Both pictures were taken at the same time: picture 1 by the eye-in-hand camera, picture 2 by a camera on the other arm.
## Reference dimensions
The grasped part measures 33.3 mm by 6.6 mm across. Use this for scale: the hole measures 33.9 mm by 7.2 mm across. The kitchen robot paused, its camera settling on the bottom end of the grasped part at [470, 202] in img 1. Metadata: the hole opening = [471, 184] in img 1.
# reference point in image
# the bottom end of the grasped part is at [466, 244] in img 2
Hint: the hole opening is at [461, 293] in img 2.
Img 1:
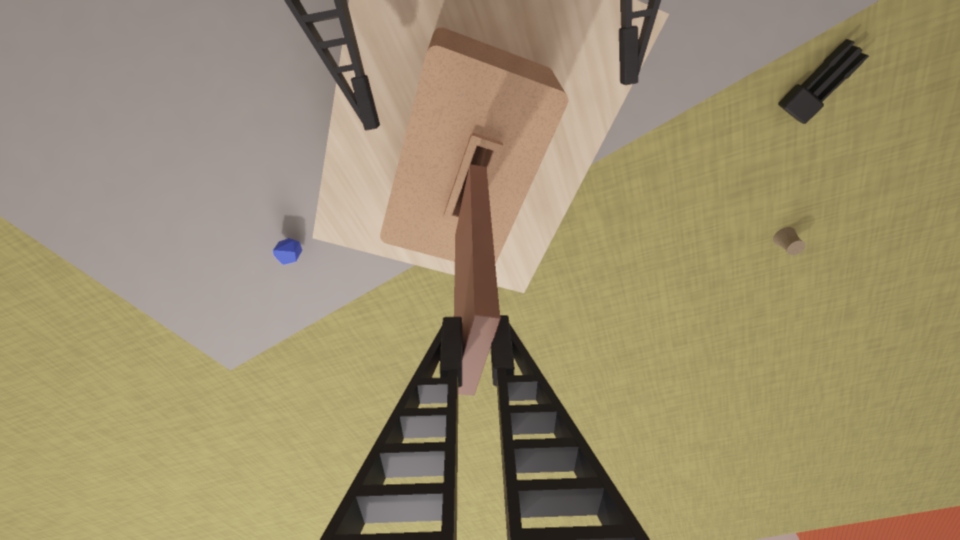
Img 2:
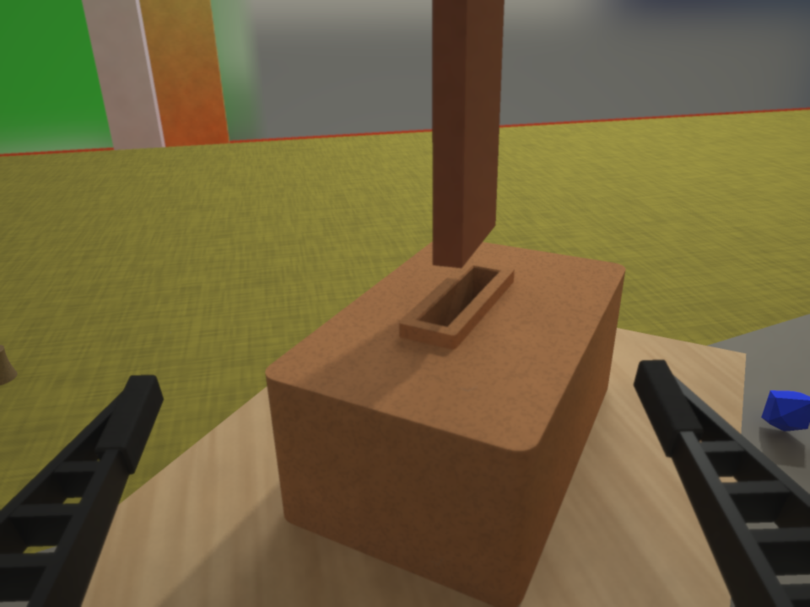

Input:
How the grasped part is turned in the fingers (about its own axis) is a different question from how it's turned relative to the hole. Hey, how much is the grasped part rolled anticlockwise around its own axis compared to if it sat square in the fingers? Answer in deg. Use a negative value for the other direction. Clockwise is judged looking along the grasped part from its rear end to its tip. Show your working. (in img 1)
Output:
Across its tip, its midline runs from [462, 200] to [478, 203]
Square in the fingers, that would run from [462, 202] to [478, 201]
So it's rolled about 13° clockwise
So: -13

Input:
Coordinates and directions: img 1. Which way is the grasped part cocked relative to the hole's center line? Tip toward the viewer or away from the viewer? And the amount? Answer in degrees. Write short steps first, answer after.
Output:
If it were straight, the grasped part would be seen about 28° from end-on
It's seen about 31° from end-on
Its rear end leans 31 - 28 = 3° away from the viewer, so its tip points toward the viewer
So: toward, 3°

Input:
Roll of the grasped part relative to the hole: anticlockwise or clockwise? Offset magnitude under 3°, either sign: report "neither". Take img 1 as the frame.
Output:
anticlockwise

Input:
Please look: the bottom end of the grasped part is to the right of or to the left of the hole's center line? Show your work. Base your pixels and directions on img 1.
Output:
Tip at [470, 202], hole at [471, 184]
Gap along the axis ≈ 11.8 mm
Pushed straight in, it lands at [470, 188]
Its miss has a component of 1.9 px to the left
Scale that way ≈ 2.33 px/mm
Offset = 1.9 / 2.33 = 0.8 mm
So: left

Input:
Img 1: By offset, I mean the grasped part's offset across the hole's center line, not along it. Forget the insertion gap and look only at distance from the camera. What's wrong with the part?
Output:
Too far from the camera.

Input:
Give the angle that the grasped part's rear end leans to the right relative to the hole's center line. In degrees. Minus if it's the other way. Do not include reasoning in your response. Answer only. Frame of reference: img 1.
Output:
1

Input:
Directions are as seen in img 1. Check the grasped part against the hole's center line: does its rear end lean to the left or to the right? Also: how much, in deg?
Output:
right, 1°
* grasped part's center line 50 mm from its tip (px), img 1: [472, 282]
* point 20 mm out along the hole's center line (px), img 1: [472, 207]
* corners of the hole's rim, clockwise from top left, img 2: [417, 319], [473, 266], [499, 270], [446, 325]
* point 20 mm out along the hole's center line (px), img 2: [463, 214]
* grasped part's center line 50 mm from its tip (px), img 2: [471, 12]
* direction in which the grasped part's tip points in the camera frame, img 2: [0.02, 0.92, 0.39]
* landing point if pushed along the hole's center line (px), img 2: [465, 289]
